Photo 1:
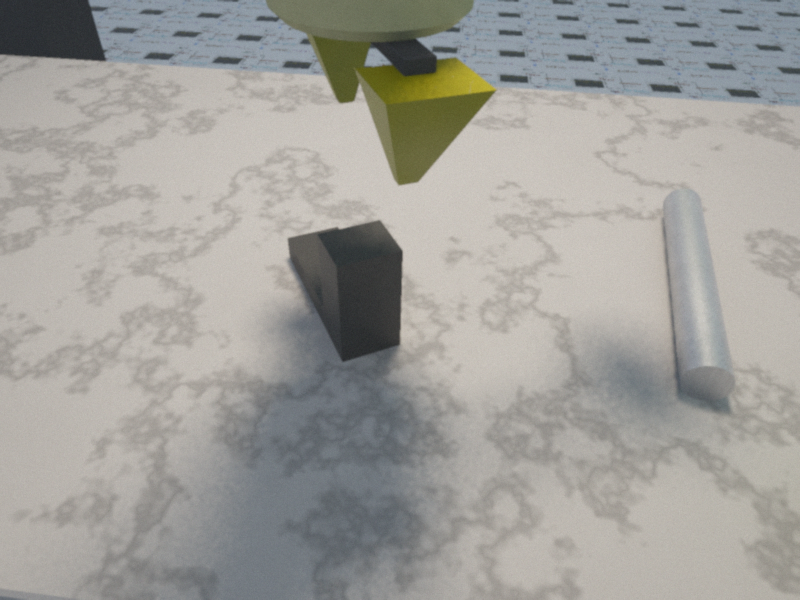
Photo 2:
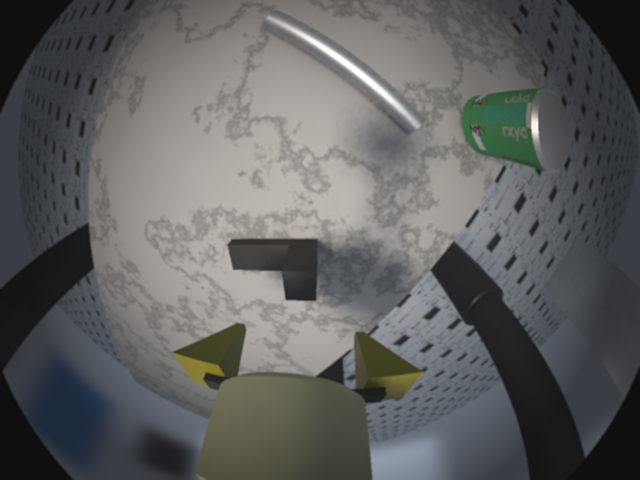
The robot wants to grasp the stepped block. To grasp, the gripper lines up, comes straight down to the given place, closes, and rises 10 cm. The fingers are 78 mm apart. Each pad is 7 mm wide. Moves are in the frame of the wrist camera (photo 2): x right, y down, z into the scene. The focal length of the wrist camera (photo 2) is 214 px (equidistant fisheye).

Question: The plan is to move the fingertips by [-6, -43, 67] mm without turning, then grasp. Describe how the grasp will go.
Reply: It's held firmly, and lifts cleanly.

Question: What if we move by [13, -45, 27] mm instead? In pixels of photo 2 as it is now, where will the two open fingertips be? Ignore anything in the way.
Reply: [268, 262] and [366, 267]

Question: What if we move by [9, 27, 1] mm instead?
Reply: [260, 359] and [364, 364]
